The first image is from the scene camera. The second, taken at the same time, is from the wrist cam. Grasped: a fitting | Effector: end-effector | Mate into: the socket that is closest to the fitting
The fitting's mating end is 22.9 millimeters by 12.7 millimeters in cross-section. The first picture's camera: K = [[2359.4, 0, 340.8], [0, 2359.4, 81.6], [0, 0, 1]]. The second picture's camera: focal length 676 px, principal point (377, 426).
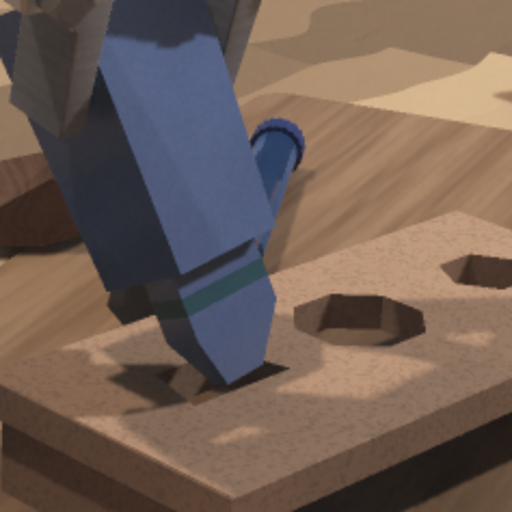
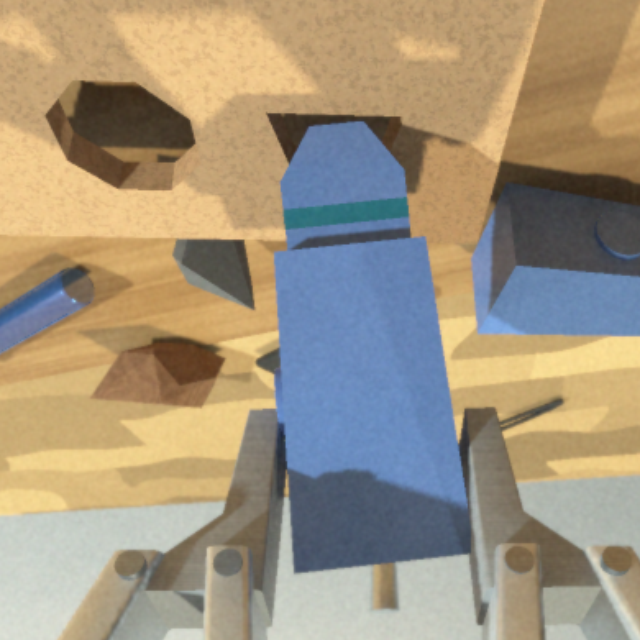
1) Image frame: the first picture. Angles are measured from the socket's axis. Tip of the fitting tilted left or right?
Right

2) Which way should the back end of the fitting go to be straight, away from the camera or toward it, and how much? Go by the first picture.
Toward the camera, 14 degrees.

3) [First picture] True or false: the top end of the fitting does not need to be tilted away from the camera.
True

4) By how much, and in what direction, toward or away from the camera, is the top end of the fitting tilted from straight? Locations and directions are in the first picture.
14° away from the camera

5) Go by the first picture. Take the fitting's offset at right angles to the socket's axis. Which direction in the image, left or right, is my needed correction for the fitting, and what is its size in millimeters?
Left, 3.9 mm

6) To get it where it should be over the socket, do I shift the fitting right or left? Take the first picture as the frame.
left

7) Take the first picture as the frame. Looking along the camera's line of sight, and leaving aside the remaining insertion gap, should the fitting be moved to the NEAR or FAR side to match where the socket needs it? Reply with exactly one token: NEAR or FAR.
FAR

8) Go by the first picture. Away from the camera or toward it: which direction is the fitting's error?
Toward the camera.
